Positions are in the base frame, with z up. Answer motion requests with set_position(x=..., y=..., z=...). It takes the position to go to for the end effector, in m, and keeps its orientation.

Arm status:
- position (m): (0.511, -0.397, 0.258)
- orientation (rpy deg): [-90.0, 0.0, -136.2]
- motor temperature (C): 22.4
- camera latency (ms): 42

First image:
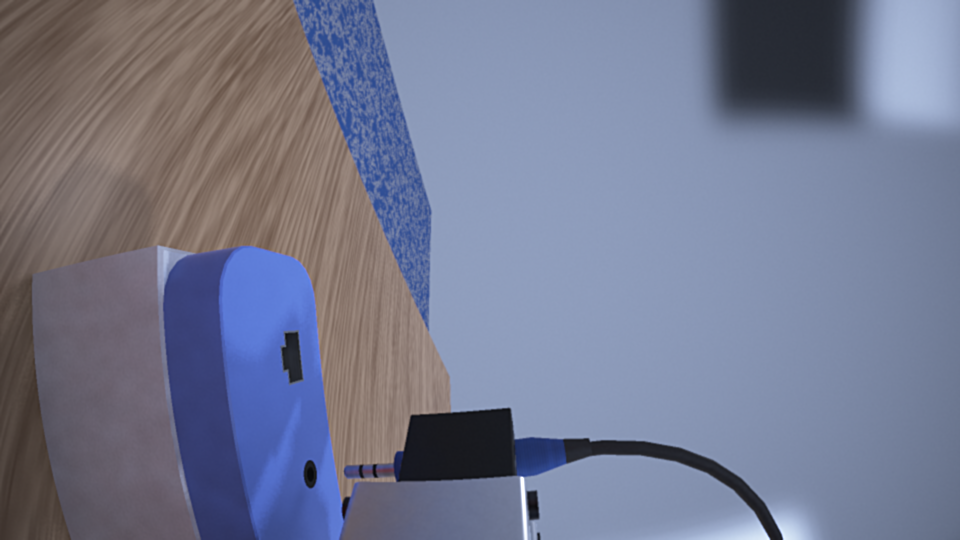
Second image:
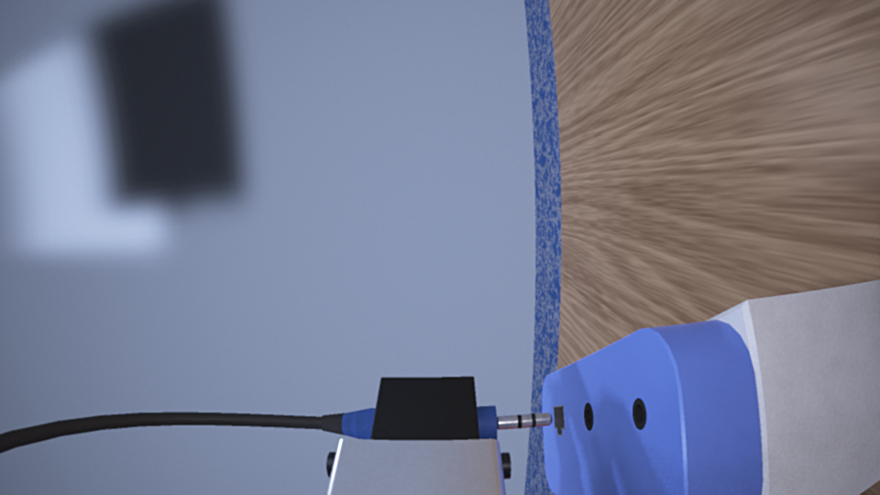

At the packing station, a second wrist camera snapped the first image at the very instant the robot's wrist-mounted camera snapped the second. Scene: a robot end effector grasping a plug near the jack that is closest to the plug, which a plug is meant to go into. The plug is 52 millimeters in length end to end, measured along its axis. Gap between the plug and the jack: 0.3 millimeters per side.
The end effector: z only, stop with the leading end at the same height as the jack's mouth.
set_position(x=0.511, y=-0.397, z=0.248)
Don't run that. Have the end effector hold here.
set_position(x=0.511, y=-0.397, z=0.258)
